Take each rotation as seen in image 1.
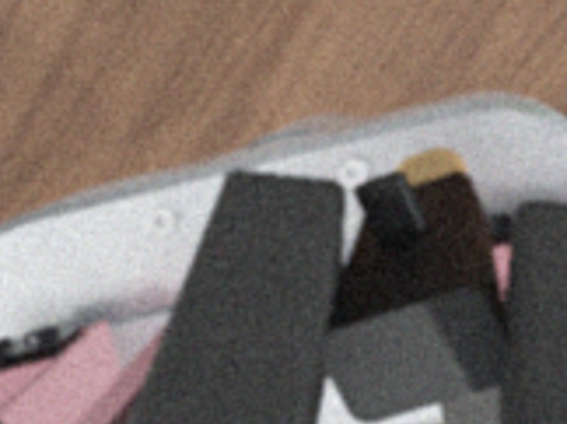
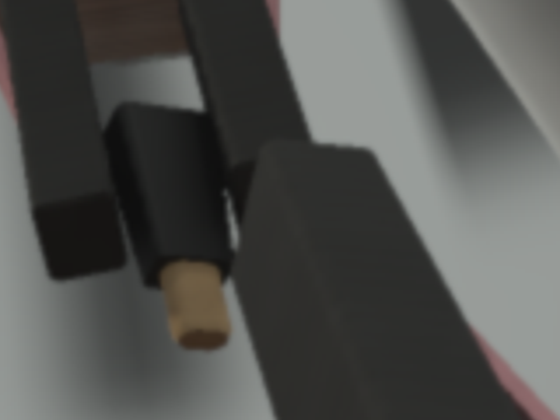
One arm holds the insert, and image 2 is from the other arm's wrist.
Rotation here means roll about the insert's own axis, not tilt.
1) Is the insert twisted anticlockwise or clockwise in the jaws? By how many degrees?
27° anticlockwise

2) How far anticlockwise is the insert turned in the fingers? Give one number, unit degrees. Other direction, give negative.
27

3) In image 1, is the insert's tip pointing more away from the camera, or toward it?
Away
